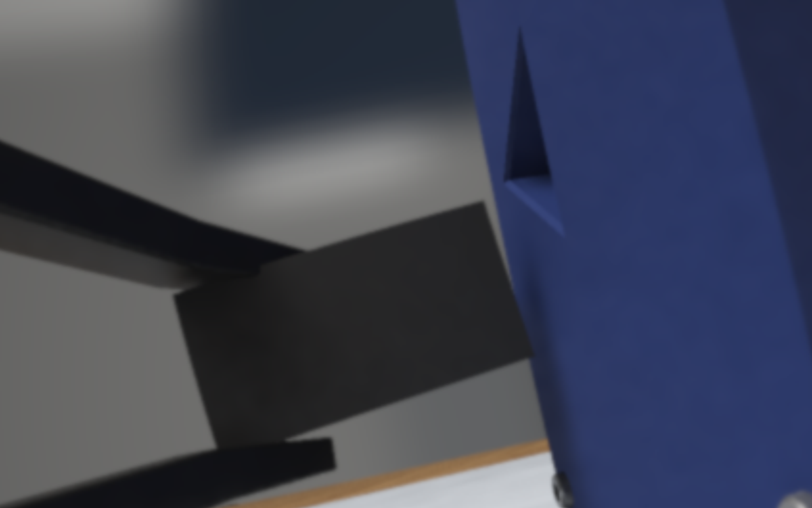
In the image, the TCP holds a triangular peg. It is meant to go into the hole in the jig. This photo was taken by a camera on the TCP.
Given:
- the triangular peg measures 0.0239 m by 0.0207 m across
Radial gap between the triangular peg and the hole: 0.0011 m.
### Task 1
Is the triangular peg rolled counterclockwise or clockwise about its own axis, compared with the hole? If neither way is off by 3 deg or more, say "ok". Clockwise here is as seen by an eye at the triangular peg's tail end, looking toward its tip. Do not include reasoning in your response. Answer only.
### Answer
ok
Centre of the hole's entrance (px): x=526, y=148
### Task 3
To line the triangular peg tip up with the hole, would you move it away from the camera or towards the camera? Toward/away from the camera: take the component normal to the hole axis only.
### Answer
Towards
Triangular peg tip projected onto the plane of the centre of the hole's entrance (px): x=530, y=281
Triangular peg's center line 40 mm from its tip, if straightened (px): x=237, y=341
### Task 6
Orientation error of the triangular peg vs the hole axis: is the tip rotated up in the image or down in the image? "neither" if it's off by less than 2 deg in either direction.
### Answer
Up
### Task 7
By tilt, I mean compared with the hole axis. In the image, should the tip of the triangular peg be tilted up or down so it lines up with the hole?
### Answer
down
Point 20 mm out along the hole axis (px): x=385, y=170
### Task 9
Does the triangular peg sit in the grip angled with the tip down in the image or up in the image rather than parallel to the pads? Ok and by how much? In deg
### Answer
Up, 10 deg
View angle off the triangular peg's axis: 77 deg
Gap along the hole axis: 5 mm
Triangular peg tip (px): x=500, y=287
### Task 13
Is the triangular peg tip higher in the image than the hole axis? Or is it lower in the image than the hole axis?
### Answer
Lower
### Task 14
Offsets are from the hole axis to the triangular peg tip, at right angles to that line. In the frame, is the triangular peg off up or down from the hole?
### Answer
down
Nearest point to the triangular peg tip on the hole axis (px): x=494, y=153
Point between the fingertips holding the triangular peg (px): x=295, y=365
